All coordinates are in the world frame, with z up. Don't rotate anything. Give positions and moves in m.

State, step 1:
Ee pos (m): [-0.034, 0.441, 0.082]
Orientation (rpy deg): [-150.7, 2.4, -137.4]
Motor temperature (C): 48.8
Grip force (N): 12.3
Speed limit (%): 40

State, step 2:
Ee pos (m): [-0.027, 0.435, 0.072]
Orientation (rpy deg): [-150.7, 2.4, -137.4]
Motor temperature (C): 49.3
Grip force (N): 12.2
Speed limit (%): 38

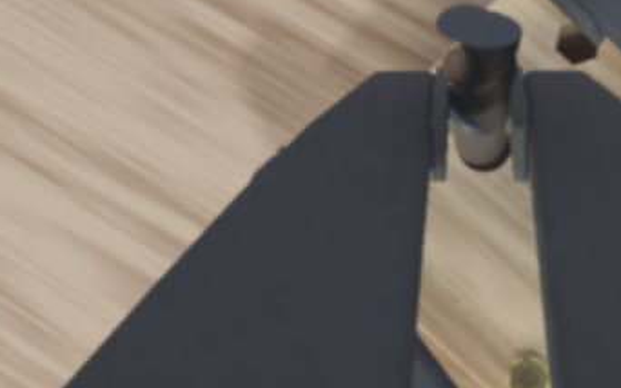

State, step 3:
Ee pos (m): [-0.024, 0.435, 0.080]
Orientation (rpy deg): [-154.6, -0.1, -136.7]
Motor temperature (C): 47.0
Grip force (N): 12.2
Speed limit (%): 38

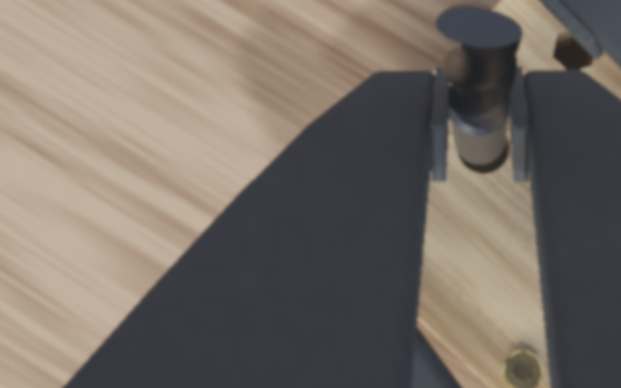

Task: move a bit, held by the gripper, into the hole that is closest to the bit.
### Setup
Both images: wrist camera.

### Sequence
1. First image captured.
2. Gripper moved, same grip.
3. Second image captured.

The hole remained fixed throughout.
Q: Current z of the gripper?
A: 0.080
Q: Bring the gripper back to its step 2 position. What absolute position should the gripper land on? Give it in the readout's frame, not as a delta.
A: [-0.027, 0.435, 0.072]
